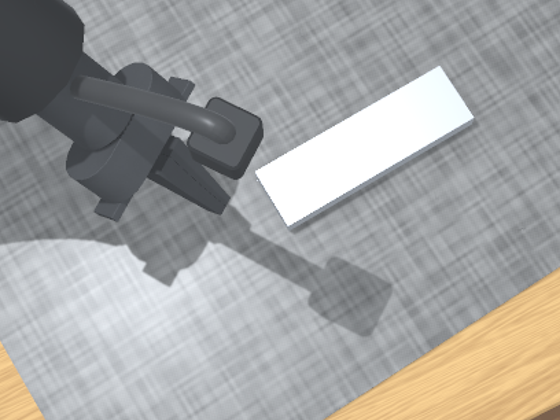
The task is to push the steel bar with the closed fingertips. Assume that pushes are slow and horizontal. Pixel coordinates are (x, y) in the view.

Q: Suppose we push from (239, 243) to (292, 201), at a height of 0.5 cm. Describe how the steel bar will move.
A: It slides along with almost no turn.
